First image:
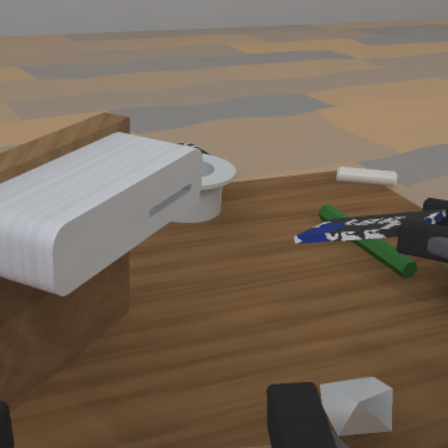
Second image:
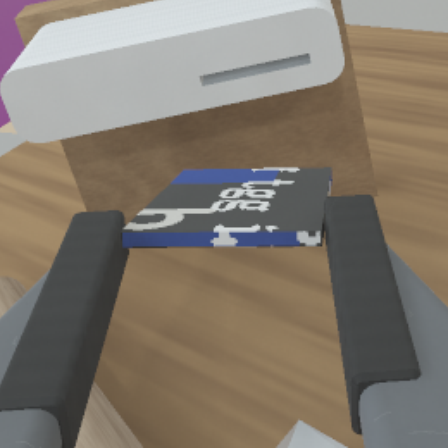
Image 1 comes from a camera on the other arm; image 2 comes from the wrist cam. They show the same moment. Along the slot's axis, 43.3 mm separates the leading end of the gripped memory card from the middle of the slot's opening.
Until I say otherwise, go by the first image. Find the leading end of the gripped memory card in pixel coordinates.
(313, 230)

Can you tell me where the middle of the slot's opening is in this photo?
(171, 199)

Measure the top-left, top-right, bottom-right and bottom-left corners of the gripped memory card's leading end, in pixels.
(293, 236), (331, 218), (332, 226), (294, 244)

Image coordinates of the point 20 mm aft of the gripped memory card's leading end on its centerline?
(385, 225)

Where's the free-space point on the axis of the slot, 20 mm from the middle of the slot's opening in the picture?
(233, 215)

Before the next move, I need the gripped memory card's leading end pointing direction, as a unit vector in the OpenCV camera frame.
[-0.83, 0.08, 0.55]

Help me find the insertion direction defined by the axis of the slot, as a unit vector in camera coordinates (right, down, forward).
[-0.90, -0.22, 0.37]

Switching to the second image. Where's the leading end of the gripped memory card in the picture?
(258, 174)

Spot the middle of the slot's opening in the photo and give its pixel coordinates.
(255, 69)

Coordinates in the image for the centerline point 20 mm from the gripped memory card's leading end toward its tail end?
(237, 209)

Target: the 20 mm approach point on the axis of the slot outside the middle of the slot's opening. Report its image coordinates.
(255, 112)

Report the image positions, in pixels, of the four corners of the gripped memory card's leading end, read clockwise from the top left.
(184, 169), (331, 167), (332, 180), (185, 182)

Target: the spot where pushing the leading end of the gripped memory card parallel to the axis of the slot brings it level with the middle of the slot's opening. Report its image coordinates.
(256, 66)

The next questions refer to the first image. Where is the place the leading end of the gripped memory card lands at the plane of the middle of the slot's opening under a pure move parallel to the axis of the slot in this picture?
(172, 196)

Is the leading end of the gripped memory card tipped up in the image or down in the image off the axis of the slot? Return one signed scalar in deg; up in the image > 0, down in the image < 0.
-16.3

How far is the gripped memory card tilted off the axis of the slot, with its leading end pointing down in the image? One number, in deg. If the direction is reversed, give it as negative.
16.3

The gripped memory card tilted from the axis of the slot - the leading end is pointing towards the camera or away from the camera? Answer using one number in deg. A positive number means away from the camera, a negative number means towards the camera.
12.7

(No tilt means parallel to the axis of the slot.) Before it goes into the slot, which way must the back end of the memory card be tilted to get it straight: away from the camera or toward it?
The back end must be tilted 12.7° away from the camera.

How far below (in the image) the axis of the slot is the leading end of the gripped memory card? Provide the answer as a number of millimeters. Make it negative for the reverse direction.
-1

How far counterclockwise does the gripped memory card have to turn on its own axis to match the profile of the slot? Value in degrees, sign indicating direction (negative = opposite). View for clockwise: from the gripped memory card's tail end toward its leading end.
9.4

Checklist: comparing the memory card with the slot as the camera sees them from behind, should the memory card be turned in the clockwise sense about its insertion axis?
No
